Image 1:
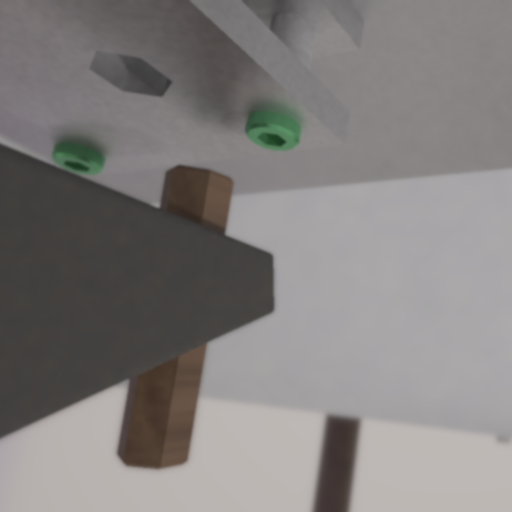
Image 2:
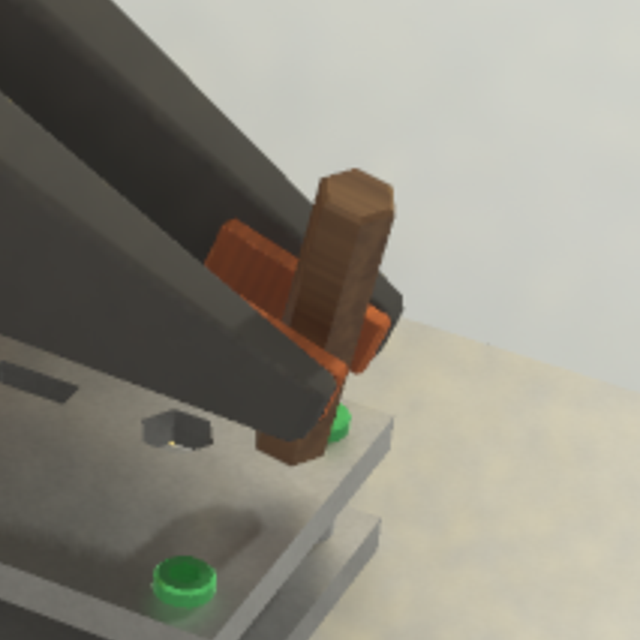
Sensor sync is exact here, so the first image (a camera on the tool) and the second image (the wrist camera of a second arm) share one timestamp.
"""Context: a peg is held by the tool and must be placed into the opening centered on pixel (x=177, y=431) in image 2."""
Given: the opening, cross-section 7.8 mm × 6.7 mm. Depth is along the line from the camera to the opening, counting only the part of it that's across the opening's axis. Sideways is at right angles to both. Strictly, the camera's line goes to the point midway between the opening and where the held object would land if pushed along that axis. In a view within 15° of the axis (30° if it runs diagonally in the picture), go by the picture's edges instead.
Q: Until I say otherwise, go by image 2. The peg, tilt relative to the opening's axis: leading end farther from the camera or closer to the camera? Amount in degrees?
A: 10.3 degrees farther
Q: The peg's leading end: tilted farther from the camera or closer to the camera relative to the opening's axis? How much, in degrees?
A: 10.3 degrees farther
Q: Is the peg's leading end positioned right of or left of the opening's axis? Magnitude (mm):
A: 11 mm right
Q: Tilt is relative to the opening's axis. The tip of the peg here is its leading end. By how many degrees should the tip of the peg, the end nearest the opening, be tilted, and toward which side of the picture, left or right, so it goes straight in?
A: 6.8° to the right
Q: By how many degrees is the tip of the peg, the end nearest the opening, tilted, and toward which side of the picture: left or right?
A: 6.8° to the left
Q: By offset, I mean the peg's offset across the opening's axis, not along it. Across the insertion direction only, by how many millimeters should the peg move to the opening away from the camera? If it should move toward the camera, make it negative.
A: +6 mm
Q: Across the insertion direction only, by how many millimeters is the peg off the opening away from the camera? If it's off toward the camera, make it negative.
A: -6 mm
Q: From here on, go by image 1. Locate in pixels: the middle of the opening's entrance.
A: (131, 75)
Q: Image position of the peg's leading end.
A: (200, 172)
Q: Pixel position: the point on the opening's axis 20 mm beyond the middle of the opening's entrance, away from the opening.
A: (76, 273)
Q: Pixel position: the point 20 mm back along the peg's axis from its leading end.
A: (170, 350)
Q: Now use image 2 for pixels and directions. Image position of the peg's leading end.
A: (287, 441)
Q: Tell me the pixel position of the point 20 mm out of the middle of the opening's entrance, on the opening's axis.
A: (191, 257)
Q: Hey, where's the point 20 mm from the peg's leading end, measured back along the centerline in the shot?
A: (331, 290)
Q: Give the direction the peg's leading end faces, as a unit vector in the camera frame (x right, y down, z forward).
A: [-0.14, 0.69, 0.71]
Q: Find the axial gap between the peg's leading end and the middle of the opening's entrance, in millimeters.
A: 4
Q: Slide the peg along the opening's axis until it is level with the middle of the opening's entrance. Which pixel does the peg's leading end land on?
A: (284, 478)
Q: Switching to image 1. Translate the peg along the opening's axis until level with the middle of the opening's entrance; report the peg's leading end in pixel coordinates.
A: (208, 138)
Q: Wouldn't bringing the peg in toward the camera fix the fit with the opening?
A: Yes
